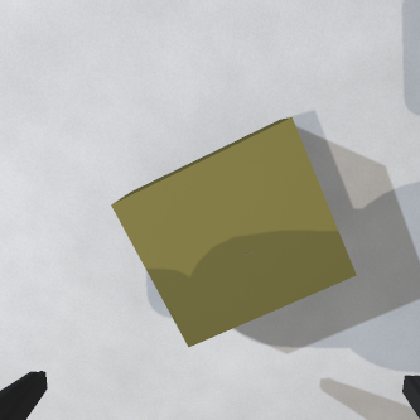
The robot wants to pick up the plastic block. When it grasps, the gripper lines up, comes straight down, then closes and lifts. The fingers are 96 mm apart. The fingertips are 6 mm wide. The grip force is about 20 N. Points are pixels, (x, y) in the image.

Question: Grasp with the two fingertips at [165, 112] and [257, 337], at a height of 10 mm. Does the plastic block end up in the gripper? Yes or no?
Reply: Yes
